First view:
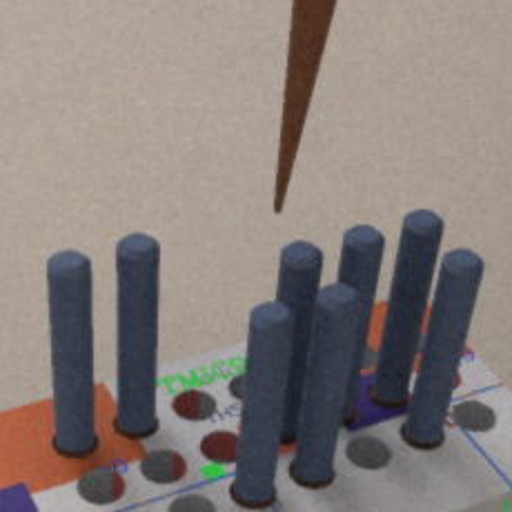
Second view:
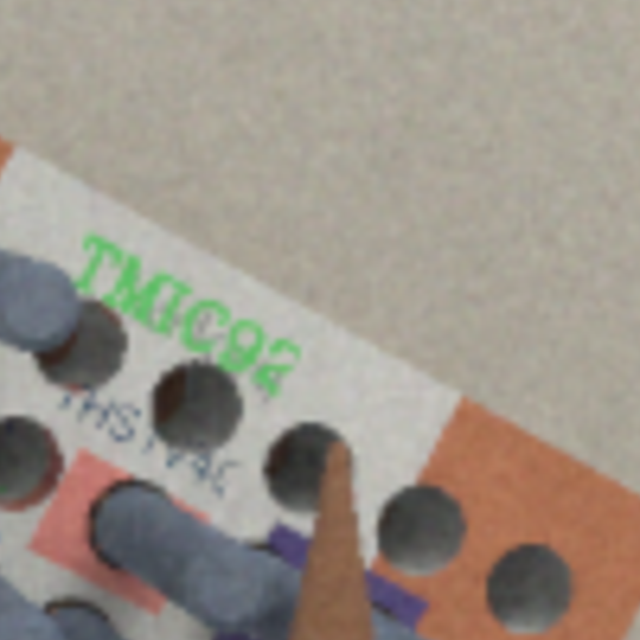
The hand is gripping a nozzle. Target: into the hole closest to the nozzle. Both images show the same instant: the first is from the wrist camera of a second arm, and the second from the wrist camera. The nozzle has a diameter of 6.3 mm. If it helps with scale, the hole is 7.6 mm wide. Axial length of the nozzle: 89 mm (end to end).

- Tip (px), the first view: [277, 209]
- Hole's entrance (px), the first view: [250, 388]
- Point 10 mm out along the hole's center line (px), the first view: [255, 344]
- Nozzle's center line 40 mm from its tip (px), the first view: [311, 16]
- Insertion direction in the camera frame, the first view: [-0.07, 0.71, 0.70]
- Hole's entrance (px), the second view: [196, 407]
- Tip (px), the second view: [338, 450]
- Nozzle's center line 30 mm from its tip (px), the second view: [333, 591]
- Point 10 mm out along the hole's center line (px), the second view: [222, 418]
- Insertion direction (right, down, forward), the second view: [-0.27, -0.12, 0.96]
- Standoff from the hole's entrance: 35.3 mm
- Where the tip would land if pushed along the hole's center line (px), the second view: [230, 407]
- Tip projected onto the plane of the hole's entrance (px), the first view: [259, 379]
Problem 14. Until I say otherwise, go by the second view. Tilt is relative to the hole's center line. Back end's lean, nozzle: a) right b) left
b
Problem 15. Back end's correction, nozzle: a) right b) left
a
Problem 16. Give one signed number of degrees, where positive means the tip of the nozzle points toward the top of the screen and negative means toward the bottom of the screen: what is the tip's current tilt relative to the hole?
11
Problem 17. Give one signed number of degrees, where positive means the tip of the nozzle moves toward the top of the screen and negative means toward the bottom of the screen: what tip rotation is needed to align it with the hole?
-11
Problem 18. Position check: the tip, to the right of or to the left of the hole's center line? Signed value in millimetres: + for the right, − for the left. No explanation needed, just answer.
2.8
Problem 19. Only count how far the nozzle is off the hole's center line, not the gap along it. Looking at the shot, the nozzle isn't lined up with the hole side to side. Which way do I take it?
Left
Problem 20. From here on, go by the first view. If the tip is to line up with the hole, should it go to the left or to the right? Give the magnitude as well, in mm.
Left, 1.4 mm
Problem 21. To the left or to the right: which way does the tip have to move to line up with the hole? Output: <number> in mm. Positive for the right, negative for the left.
-1.4
